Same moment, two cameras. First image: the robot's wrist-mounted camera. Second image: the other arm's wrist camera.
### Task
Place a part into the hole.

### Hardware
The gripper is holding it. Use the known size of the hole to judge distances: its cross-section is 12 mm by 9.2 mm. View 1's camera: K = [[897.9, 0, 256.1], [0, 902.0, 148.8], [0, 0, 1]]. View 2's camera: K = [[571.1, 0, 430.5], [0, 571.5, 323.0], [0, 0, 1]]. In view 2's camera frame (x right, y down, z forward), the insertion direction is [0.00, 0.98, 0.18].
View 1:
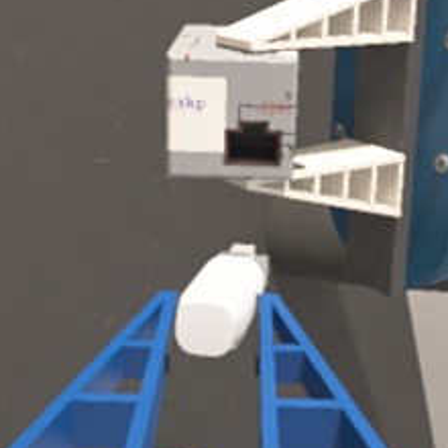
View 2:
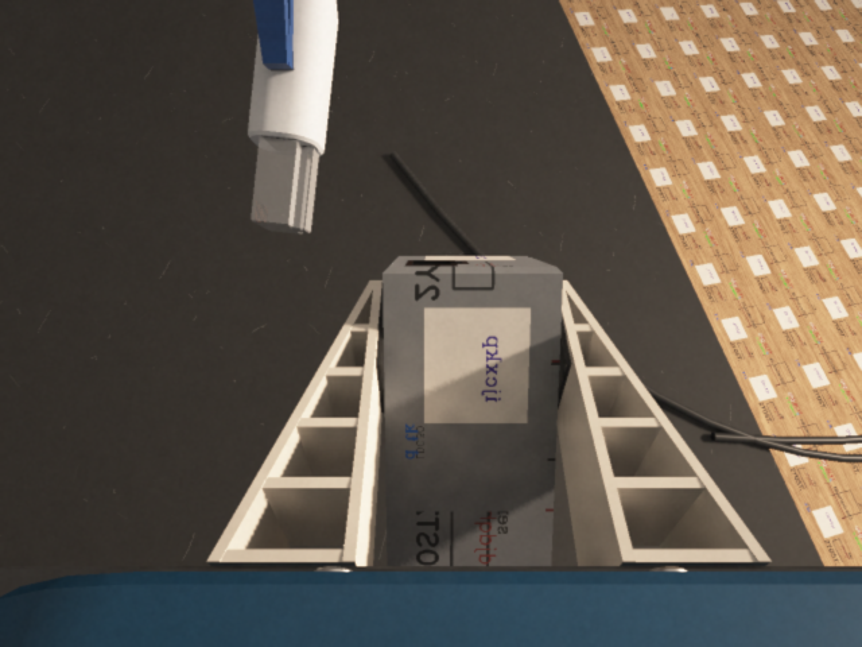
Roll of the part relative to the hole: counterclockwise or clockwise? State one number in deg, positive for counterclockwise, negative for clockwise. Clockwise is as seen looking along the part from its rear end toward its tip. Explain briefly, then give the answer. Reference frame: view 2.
Across its tip, its midline runs from (254, 225) to (301, 231)
Matched to the hole, that would run from (254, 225) to (301, 231)
So it's rolled about 0°
=> 0
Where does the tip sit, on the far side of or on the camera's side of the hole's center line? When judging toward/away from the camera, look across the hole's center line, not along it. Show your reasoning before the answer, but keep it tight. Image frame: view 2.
View 2: tip at (278, 228), hole at (431, 262)
View 1: tip at (244, 267), hole at (252, 147)
Let g be the gap along the axis, d the offset away from view 2's camera, and s the offset to the right in view 2
s ≈ -27.9 mm
In view 2 it looks 6.3 mm out along the axis: 1.0 g + 0.07 d + 0.01 s = 6.3
In view 1 it looks -1.8 mm across the axis (right is positive): -0.99 d - 0.11 s = -1.8
Solving: g = 6.2 mm, d = 4.9 mm
=> Far side
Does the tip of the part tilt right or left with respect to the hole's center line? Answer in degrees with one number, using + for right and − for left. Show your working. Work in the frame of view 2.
Tip at (278, 228)
30 mm back along its center line: (295, 65)
If it were straight, that would be at (269, 54)
The difference has a component of 22.5 px right
At about 5.72 px/mm, that's 22.5 / 5.72 = 3.9 mm
Its rear end leans asin(3.9 / 30) = 7° that way, so its tip points left
=> -7
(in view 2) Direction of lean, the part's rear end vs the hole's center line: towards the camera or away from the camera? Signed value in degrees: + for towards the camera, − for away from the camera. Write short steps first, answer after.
If it were straight, the part would be seen about 89° from end-on
It's seen about 96° from end-on
Its rear end leans 96 - 89 = 7° away from the camera, so its tip points towards the camera
=> -7
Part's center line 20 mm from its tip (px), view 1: (229, 290)
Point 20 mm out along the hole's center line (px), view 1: (252, 170)
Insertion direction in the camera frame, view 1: [0.00, -0.25, 0.97]
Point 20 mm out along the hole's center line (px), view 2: (431, 150)
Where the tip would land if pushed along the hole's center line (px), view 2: (279, 262)
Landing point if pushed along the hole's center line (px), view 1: (244, 257)
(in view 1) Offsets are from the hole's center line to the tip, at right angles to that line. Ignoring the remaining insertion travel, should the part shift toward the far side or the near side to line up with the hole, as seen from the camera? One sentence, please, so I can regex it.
It should shift toward the near side.
